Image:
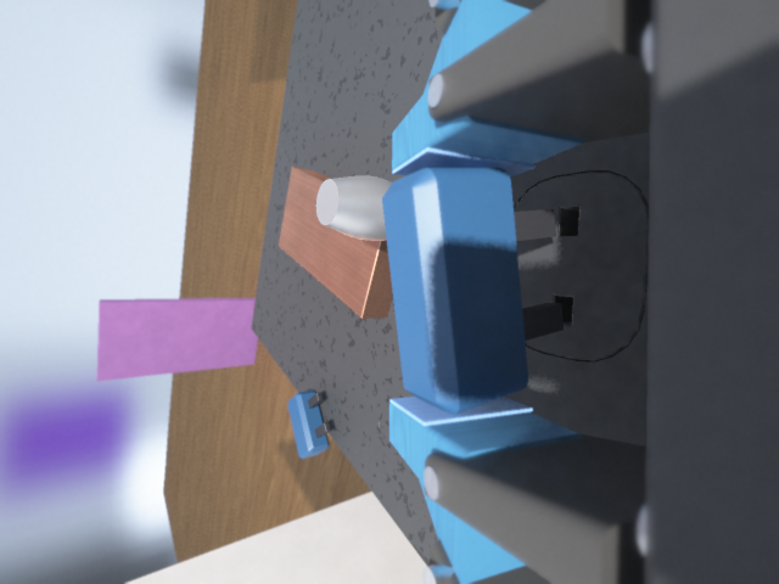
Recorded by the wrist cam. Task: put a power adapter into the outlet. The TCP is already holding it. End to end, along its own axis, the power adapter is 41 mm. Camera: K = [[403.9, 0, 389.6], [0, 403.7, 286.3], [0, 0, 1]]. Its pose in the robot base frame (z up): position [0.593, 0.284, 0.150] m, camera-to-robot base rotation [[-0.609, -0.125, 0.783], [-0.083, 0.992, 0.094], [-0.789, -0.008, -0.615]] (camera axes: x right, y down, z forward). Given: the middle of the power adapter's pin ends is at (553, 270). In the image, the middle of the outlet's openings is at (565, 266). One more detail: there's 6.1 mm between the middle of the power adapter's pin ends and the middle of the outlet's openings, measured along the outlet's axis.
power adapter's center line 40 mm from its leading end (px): (410, 295)
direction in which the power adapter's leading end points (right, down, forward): [0.87, -0.14, 0.47]
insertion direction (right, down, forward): [0.79, 0.01, 0.61]
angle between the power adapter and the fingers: 84°
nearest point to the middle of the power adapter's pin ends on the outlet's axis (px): (552, 265)
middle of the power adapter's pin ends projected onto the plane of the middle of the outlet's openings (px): (566, 270)
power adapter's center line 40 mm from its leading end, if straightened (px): (430, 262)

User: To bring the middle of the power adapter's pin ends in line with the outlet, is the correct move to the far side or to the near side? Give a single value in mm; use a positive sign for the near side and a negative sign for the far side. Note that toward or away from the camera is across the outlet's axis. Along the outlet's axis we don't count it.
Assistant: -0.4

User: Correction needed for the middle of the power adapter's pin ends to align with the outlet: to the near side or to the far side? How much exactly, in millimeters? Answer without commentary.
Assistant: far side, 0.4 mm

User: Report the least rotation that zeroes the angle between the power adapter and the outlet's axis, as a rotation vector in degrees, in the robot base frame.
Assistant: [10, -8, 0]

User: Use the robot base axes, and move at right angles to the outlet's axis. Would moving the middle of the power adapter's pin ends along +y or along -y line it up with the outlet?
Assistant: -y

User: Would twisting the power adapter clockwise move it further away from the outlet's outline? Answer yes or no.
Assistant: No

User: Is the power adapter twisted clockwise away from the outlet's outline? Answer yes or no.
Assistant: No

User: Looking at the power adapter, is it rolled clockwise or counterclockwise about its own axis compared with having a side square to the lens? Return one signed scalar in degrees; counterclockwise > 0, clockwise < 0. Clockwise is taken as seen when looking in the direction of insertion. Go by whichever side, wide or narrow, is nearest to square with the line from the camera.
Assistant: -7

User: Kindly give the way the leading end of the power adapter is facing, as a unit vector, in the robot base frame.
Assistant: [-0.14, -0.17, -0.98]

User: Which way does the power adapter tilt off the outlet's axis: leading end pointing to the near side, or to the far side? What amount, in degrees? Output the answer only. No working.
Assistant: near side, 9°

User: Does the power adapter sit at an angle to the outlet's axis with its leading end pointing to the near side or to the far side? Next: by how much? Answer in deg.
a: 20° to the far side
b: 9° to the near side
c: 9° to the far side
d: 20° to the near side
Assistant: b
